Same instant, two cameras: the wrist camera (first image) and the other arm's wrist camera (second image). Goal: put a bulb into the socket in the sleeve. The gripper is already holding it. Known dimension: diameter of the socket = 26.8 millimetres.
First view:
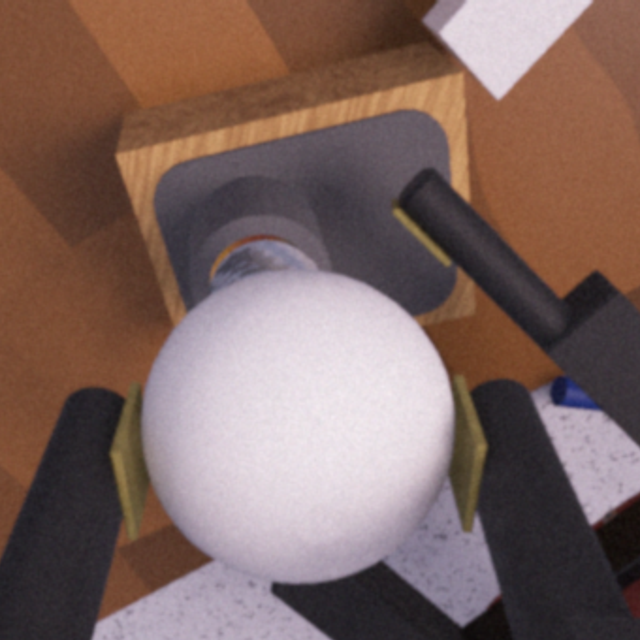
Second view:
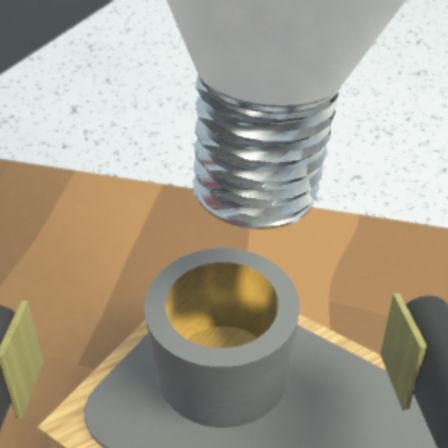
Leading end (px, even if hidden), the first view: (265, 293)
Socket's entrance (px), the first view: (262, 284)
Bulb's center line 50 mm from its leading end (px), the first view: (293, 407)
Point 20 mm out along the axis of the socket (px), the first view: (268, 322)
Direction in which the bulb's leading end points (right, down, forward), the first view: [-0.13, -0.56, 0.82]
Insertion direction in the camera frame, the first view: [-0.11, -0.62, 0.78]
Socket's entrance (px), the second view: (221, 302)
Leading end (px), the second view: (254, 192)
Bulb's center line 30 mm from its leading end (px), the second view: (273, 41)
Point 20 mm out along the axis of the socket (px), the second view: (220, 239)
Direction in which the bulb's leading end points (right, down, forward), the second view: [-0.05, 0.61, 0.79]
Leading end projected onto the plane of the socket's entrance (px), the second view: (250, 277)
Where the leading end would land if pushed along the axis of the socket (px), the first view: (257, 245)

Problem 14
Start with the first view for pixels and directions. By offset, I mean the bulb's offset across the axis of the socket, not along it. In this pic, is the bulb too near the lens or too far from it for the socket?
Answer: Too near

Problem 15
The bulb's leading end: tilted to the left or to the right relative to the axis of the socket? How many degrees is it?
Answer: Left, 2 degrees

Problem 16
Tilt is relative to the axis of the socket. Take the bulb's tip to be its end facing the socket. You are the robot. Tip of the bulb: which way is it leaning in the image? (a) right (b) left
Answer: b

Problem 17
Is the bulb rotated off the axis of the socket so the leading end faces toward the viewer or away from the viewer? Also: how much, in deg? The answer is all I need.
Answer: Away, 4 degrees

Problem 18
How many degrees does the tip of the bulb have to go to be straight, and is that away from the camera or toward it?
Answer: 4°, toward the camera

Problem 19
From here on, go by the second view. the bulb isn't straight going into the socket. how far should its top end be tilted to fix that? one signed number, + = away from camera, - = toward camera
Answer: -2°
